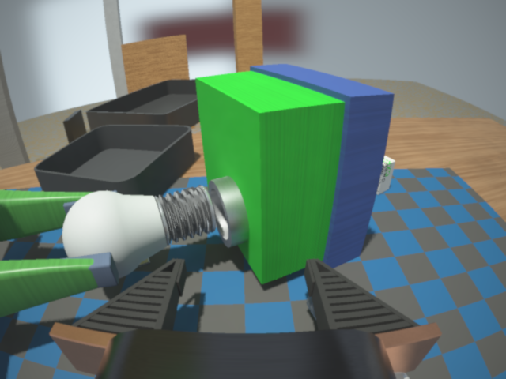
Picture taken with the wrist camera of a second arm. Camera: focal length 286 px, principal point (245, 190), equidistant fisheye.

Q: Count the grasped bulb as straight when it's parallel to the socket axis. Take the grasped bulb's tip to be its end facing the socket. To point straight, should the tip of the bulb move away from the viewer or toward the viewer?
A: toward
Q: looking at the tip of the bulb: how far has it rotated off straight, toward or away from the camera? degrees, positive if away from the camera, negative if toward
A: +6°
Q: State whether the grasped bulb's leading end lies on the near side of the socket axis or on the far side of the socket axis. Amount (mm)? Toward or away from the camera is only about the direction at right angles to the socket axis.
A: Hard to tell from this view: probably between 2 mm to the far side and 12 mm to the far side. A closer look or another angle would help.
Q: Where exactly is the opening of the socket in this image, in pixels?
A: (218, 214)
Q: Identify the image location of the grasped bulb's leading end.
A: (207, 208)
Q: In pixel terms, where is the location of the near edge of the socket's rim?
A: (224, 213)
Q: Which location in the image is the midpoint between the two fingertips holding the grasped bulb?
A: (116, 231)
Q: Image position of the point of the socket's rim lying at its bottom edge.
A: (226, 239)
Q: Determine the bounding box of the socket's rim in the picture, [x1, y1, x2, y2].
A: [210, 188, 228, 239]
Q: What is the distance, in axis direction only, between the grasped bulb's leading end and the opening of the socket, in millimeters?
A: 4
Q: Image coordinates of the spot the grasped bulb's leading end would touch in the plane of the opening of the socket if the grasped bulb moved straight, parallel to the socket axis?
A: (214, 206)
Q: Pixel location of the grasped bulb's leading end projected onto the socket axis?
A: (211, 216)
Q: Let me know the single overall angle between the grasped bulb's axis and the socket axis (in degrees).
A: 6
